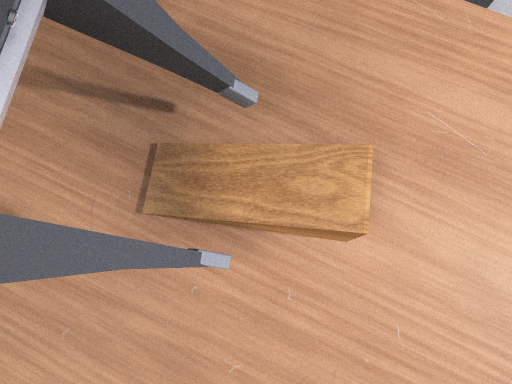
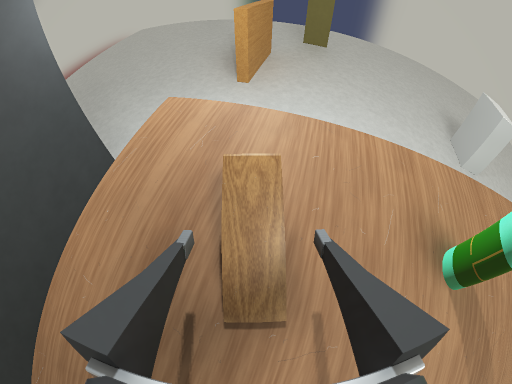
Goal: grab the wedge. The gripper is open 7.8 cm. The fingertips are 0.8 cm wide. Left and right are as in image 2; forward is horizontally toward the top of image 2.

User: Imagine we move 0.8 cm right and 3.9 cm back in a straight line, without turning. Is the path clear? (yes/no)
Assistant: yes
